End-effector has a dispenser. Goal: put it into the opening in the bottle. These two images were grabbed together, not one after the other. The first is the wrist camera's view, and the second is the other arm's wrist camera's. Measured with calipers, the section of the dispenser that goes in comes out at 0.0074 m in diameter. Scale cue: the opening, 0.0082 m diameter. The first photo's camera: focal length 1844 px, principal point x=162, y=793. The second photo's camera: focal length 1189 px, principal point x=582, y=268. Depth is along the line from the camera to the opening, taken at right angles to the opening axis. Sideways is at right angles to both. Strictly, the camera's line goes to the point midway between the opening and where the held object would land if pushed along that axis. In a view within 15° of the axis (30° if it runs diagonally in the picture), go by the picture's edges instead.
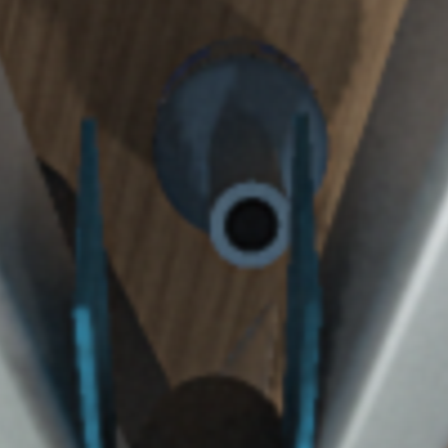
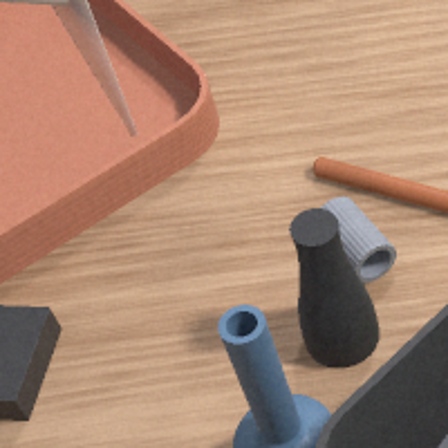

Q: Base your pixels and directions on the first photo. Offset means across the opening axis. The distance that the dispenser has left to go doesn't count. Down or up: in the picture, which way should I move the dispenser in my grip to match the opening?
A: down

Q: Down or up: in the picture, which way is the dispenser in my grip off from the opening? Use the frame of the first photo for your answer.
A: up

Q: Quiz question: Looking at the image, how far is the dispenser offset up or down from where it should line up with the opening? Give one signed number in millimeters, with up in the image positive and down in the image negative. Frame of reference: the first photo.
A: +6.8 mm

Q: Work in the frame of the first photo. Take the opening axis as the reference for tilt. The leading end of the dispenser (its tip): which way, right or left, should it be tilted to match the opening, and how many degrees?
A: Left, 7.1°

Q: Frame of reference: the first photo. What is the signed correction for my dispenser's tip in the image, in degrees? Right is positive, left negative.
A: -7.1°

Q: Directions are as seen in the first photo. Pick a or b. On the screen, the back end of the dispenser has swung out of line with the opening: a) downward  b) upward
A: b
